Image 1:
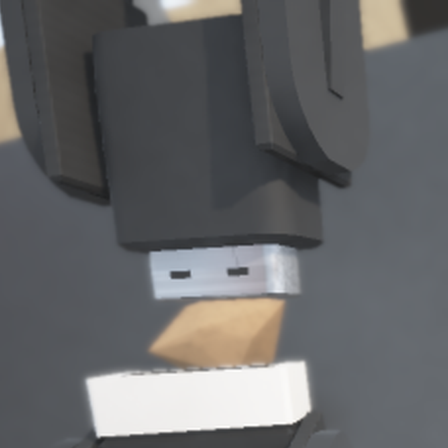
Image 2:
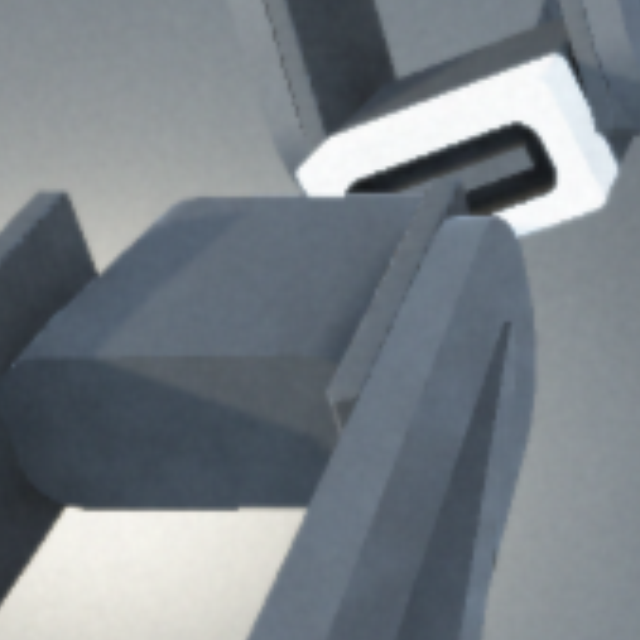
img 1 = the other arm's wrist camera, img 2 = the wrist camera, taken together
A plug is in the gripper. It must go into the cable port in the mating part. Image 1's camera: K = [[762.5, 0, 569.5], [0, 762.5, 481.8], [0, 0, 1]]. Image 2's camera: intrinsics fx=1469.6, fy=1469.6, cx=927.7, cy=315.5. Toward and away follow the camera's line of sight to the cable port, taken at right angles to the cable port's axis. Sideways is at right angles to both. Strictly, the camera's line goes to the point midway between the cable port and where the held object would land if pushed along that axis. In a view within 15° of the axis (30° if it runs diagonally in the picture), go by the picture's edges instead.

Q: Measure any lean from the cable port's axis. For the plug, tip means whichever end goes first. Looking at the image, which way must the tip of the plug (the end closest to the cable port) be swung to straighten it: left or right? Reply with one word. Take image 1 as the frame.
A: right
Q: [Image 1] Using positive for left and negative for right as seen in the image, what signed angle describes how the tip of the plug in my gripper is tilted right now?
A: 1.8°
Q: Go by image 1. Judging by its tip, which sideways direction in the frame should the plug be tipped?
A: Right
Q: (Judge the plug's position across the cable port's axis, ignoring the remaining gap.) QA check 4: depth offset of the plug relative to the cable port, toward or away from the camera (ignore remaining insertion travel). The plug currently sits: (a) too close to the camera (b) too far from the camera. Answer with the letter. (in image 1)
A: a
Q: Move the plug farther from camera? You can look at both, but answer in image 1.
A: Yes
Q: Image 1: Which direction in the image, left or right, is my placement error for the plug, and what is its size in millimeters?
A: Right, 4.4 mm
